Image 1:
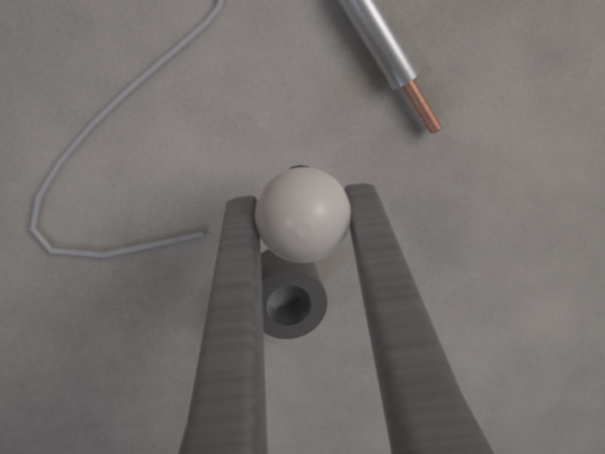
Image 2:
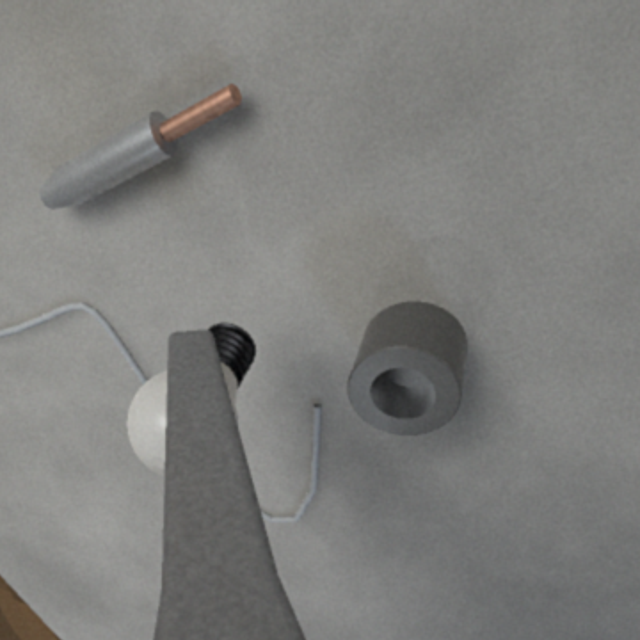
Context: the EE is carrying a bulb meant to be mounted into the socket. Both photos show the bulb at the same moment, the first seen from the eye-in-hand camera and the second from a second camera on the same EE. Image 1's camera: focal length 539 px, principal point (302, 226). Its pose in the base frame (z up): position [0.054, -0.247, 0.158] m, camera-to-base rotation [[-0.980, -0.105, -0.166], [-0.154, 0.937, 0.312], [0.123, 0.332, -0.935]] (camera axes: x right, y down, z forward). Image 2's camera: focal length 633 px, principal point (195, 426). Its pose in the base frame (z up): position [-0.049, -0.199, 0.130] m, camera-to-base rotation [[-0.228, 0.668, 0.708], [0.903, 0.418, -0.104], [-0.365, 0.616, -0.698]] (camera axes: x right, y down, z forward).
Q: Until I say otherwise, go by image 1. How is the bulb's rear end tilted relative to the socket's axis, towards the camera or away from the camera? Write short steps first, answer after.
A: If it were straight, the bulb would be seen about 17° from end-on
It's seen about 14° from end-on
Its rear end leans 17 - 14 = 3° towards the camera, so its leading end points away from the camera
Final answer: towards
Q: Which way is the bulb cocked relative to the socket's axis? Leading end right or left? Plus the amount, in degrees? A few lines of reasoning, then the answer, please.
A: Leading end at (299, 187)
30 mm back along its center line: (303, 221)
If it were straight, that would be at (316, 225)
The difference has a component of 11.9 px left
At about 4.8 px/mm, that's 11.9 / 4.8 = 2.5 mm
Its rear end leans asin(2.5 / 30) = 5° that way, so its leading end points right
Final answer: 5° right
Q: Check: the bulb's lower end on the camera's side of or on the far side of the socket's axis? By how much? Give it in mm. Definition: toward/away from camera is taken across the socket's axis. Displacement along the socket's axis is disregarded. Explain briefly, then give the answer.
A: Image 1: leading end at (299, 187), socket at (289, 305)
Image 2: leading end at (231, 344), socket at (402, 394)
Let g be the gap along the axis, d the offset away from image 1's camera, and s the offset to the right in image 1
s ≈ 11.9 mm
In image 1 it looks -29.3 mm out along the axis: 0.47 g + 0.88 d - 0.07 s = -29.3
In image 2 it looks -3.1 mm out along the axis: 0.59 g - 0.11 d - 0.8 s = -3.1
Solving: g = 4.4 mm, d = -34.7 mm
Final answer: 34.7 mm to the camera's side
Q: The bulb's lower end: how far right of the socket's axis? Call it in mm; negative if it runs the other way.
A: +11.9
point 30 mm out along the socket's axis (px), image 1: (301, 364)
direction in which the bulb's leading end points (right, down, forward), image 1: [-0.03, -0.31, 0.95]
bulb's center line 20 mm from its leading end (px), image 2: (193, 406)
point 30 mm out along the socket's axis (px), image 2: (378, 494)
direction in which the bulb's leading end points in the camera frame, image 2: [0.39, -0.67, 0.63]
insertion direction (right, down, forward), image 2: [0.37, -0.62, 0.70]
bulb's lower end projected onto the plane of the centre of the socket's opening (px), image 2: (237, 334)
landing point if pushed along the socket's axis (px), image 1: (297, 183)
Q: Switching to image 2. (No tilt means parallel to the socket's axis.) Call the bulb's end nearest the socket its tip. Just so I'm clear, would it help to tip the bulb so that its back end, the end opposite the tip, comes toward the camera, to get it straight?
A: Yes
